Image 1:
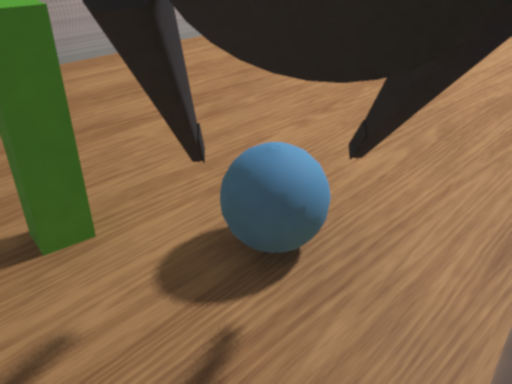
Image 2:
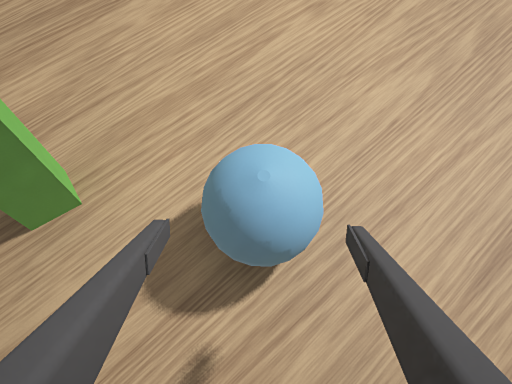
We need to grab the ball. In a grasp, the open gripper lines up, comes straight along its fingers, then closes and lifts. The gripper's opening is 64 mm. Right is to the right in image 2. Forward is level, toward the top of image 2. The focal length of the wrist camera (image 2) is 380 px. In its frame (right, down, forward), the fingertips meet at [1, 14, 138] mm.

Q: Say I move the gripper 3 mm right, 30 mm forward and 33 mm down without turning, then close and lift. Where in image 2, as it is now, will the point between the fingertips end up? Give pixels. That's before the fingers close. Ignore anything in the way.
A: [263, 194]

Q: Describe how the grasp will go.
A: It's held firmly, and lifts cleanly.
